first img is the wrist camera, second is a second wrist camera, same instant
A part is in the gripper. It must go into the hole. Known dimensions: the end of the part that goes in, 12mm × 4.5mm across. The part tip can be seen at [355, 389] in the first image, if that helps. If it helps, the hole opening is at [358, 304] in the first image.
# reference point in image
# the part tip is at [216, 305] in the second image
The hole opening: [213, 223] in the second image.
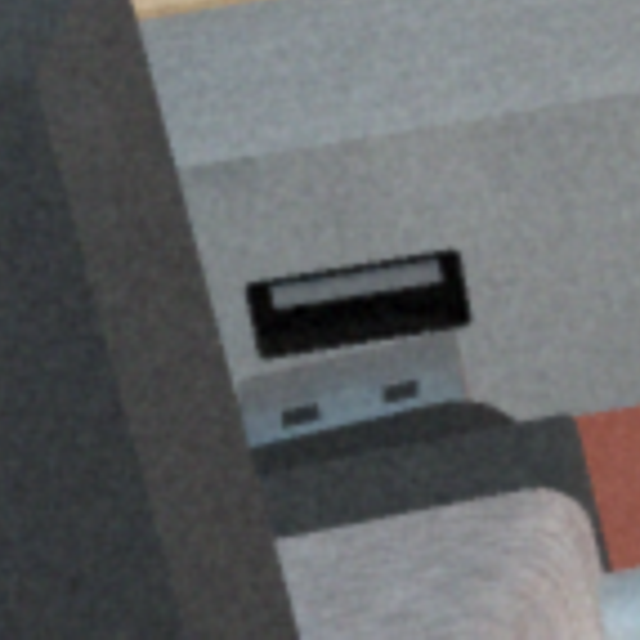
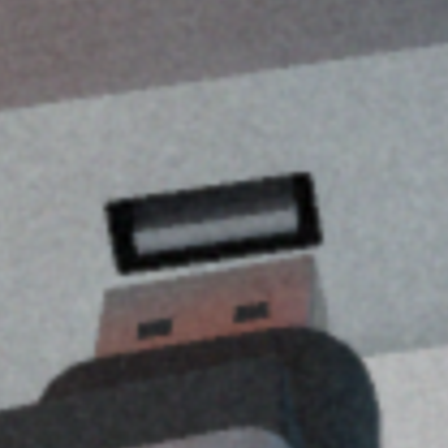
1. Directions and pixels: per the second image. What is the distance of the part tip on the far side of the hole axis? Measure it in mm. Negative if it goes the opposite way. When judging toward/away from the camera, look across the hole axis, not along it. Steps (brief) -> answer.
The second image: leading end at [216, 305], hole at [213, 223]
The first image: leading end at [355, 389], hole at [358, 304]
Let g be the gap along the axis, d the offset away from the second image's camera, and s the offset to the right in the second image
s ≈ 0.1 mm
In the second image it looks 4.4 mm out along the axis: 0.45 g + 0.89 d = 4.4
In the first image it looks 4.4 mm out along the axis: 0.45 g - 0.89 d + 0.03 s = 4.4
Solving: g = 9.8 mm, d = 0.0 mm
Answer: 0.0

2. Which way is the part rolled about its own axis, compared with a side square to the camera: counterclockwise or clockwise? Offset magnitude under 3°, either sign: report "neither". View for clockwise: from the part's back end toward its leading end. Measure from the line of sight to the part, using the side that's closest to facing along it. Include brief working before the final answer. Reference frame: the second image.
Across its leading end, its midline runs from [111, 323] to [322, 287]
Square to the camera, that would run from [109, 295] to [324, 315]
So it's rolled about 17° counterclockwise
Answer: counterclockwise

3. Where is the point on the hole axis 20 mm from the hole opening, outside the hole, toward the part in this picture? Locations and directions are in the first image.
[356, 488]

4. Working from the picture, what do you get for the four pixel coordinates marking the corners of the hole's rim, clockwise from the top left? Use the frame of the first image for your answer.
[243, 283], [459, 247], [473, 326], [258, 361]

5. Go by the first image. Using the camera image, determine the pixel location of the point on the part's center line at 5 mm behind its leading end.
[359, 435]

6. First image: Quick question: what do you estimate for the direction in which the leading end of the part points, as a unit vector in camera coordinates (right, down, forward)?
[-0.07, -0.23, 0.97]

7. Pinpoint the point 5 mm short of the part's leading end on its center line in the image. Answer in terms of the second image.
[212, 351]

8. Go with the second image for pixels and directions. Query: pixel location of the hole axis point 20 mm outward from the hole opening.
[215, 400]

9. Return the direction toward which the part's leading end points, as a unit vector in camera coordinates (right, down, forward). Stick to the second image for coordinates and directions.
[0.07, -0.25, 0.97]

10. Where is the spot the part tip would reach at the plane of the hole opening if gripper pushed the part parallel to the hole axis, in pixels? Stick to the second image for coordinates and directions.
[215, 224]

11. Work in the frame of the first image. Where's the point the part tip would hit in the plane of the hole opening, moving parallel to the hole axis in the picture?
[356, 304]
